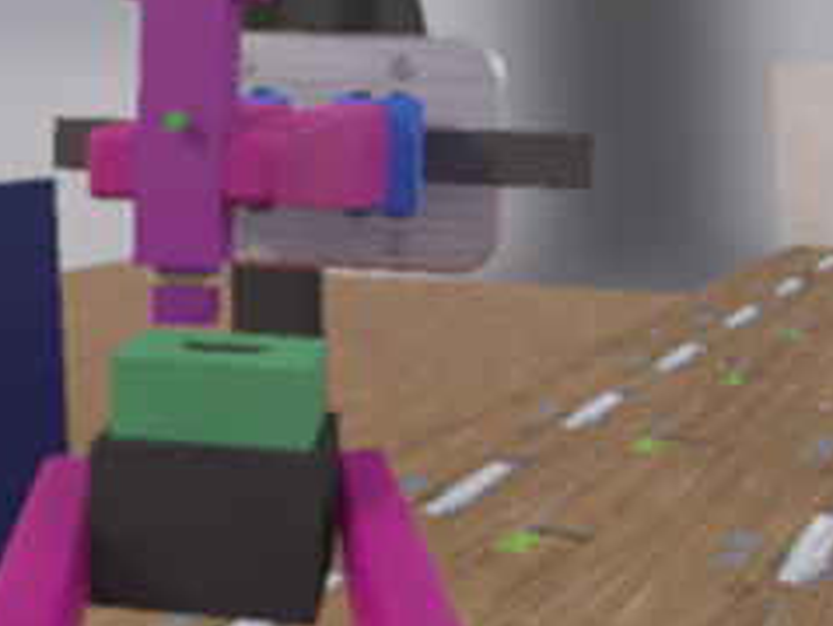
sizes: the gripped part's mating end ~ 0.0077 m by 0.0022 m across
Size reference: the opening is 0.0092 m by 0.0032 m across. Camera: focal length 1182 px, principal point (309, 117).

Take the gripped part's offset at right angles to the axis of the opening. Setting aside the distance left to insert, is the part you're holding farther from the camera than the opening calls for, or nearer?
Farther

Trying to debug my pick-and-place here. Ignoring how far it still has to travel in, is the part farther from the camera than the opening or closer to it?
Farther

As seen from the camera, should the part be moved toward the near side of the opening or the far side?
near

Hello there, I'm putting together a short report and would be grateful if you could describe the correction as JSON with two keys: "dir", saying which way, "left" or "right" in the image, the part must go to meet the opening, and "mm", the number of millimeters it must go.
{"dir": "right", "mm": 4}

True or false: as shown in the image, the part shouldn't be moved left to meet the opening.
True

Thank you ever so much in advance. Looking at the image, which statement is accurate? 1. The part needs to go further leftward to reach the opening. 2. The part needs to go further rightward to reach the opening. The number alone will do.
2
